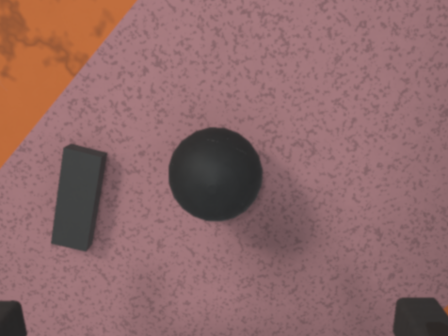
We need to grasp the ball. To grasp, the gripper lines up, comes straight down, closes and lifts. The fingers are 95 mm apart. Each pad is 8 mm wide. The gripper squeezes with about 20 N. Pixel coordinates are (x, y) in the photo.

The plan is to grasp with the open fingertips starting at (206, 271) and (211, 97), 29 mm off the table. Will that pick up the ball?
Yes.
